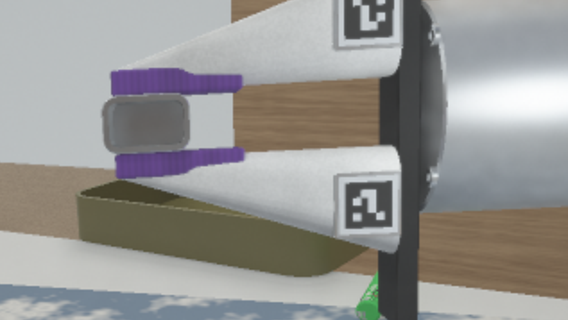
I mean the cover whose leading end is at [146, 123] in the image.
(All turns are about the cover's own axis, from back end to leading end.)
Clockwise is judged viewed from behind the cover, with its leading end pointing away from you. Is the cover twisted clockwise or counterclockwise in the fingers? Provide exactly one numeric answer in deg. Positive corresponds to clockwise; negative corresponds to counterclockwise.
0.0
